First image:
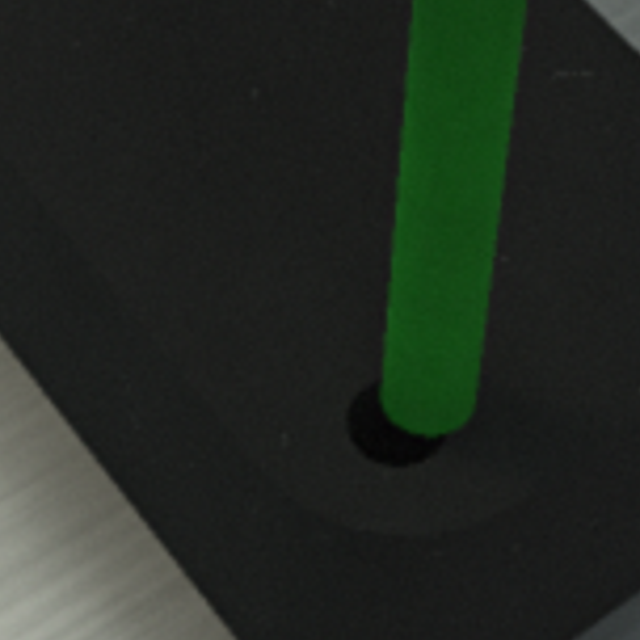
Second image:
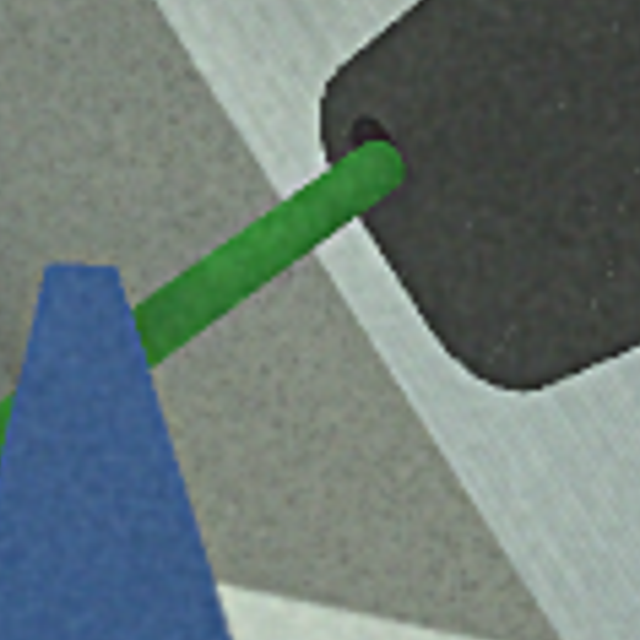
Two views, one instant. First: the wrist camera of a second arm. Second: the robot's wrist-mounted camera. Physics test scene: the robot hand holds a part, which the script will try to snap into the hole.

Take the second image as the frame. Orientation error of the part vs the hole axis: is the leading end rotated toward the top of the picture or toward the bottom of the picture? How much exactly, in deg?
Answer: Up, 4°
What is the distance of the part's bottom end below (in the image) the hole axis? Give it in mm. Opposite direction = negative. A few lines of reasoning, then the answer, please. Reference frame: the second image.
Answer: Leading end at [381, 164], hole at [371, 144]
Gap along the axis ≈ 0.5 mm
Pushed straight in, it lands at [384, 163]
Its miss has a component of 22.7 px toward the bottom of the picture
Scale that way ≈ 9.42 px/mm
Offset = 22.7 / 9.42 = 2.4 mm
=> 2.4
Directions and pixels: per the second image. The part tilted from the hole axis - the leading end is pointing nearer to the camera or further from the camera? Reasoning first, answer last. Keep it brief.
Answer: Leading end at [381, 164]
30 mm back along its center line: [199, 296]
If it were straight, that would be at [174, 284]
The difference has a component of 13.8 px nearer to the camera
At about 5.59 px/mm, that's 13.8 / 5.59 = 2.5 mm
Its tail end leans asin(2.5 / 30) = 5° that way, so its leading end points further from the camera
=> Further
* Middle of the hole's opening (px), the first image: [397, 422]
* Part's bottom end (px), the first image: [428, 396]
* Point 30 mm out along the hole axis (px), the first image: [420, 124]
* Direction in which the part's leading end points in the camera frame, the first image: [-0.05, 0.68, 0.73]
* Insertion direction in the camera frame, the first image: [-0.04, 0.60, 0.80]
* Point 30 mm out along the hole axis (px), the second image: [164, 261]
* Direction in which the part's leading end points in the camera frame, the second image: [0.68, -0.46, 0.57]
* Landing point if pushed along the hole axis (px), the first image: [428, 400]
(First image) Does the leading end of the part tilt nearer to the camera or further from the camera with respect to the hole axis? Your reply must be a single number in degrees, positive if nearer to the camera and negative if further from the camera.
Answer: 6
